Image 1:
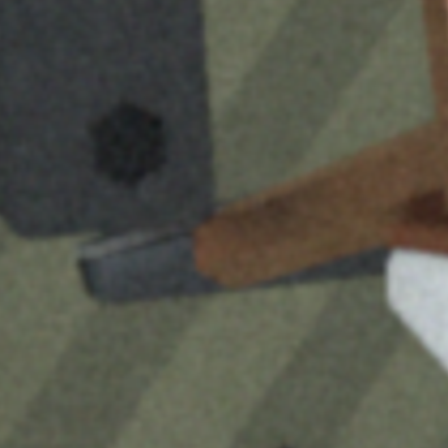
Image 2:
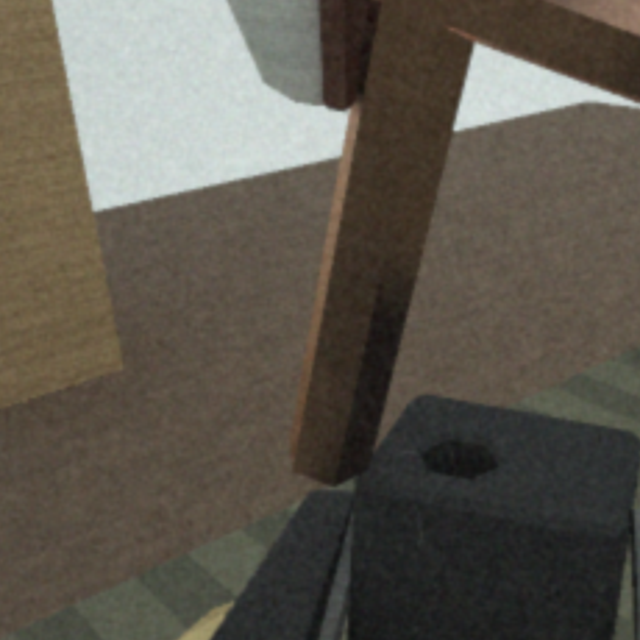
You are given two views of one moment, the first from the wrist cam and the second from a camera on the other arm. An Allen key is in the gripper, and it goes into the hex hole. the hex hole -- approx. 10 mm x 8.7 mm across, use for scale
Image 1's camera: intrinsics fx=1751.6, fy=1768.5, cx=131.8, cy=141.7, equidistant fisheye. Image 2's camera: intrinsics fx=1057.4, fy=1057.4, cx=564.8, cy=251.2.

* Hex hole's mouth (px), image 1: (130, 144)
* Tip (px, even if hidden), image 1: (225, 248)
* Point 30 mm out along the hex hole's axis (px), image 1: (172, 154)
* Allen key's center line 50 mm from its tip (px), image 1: (442, 171)
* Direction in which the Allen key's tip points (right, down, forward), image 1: [-0.35, 0.20, 0.91]
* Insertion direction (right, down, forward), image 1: [-0.14, -0.03, 0.99]
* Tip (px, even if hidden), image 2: (328, 457)
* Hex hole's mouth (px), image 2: (459, 454)
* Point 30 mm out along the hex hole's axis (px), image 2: (479, 221)
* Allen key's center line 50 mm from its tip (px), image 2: (412, 68)
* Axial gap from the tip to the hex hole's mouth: 2.5 mm
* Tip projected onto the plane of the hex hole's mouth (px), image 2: (327, 477)
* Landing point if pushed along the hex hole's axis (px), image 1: (221, 246)
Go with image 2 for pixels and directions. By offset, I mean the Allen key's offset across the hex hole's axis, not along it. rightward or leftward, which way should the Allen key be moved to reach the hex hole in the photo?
rightward
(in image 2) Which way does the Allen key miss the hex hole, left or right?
left
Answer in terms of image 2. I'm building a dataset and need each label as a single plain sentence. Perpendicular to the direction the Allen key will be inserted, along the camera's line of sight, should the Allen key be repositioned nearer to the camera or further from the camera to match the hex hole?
It should be repositioned further from the camera.
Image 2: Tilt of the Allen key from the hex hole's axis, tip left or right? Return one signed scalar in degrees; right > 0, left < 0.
-8
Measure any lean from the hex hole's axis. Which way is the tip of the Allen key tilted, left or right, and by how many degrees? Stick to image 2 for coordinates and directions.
Left, 8 degrees
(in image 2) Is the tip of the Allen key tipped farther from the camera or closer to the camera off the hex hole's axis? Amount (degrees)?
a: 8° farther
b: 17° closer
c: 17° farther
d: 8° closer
c
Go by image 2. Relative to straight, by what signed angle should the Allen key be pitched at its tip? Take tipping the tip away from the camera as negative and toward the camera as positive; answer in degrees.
+17°
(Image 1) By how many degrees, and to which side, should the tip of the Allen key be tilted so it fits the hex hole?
13° to the right
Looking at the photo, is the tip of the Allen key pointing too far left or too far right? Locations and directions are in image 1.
It's pointing too far left.
